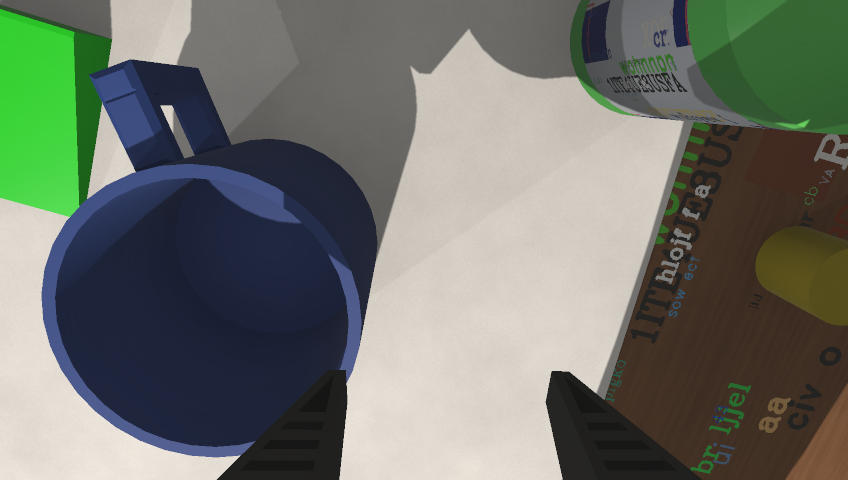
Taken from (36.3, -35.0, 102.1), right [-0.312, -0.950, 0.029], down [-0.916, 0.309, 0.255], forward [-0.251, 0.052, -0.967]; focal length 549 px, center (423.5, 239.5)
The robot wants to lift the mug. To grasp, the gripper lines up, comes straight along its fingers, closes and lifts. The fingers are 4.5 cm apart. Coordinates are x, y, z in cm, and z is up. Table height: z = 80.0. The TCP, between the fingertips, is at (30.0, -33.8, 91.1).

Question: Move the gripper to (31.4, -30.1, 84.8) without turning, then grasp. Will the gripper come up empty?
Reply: No.

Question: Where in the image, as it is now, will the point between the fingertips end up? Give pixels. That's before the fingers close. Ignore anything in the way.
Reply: (315, 285)

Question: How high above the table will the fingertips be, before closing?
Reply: 4.8 cm
